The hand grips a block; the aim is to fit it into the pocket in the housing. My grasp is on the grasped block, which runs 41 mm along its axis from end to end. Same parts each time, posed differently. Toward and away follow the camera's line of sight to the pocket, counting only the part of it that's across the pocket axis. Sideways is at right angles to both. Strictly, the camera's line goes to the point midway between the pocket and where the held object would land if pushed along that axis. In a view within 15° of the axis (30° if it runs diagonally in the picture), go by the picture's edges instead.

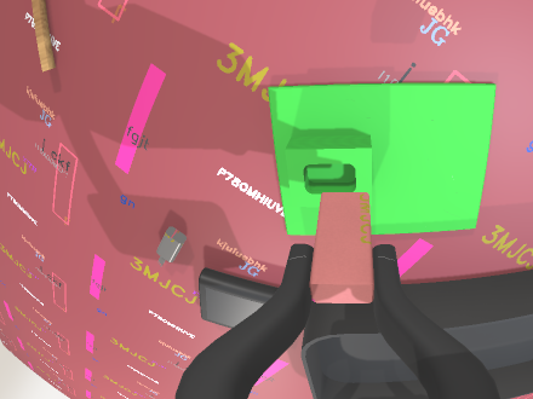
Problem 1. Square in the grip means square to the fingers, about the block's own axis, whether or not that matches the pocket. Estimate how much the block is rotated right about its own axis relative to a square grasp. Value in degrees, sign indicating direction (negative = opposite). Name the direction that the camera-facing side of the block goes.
0
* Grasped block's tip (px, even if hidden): (345, 202)

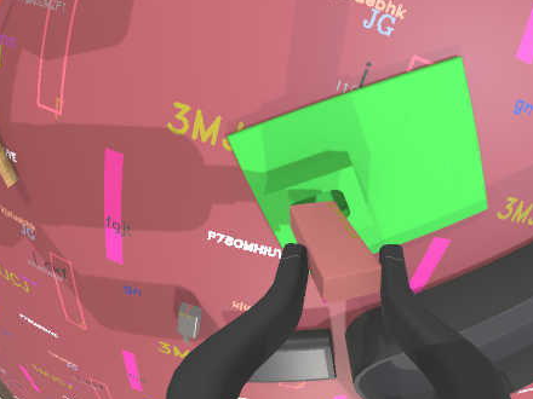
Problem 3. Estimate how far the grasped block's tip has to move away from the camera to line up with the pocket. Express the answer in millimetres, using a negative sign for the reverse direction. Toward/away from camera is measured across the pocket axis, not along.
0.8
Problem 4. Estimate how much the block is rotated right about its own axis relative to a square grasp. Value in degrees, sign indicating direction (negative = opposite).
4
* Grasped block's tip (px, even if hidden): (312, 214)

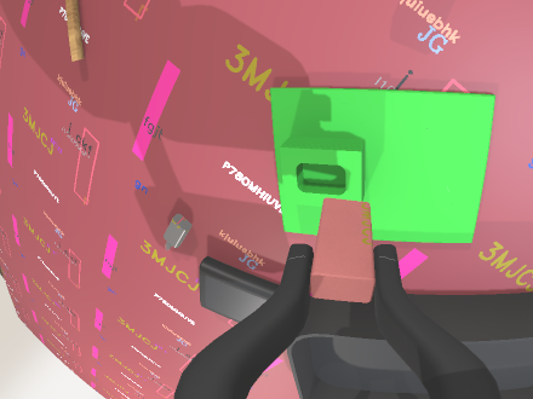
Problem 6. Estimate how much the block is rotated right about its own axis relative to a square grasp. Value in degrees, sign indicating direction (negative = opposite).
7
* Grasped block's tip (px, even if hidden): (345, 210)

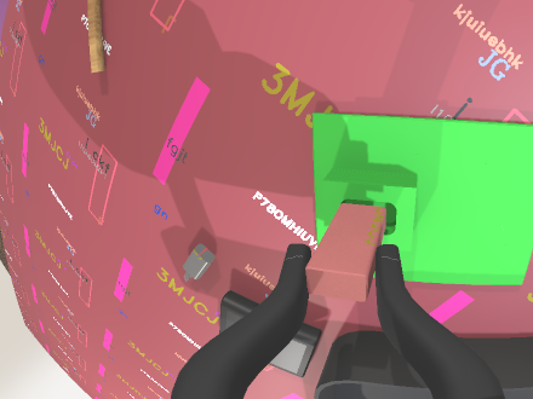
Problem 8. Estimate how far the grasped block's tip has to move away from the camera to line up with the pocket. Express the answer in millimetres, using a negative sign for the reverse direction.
0.5
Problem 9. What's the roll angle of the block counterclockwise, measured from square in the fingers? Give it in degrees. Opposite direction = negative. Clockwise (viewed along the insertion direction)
0
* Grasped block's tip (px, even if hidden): (363, 216)
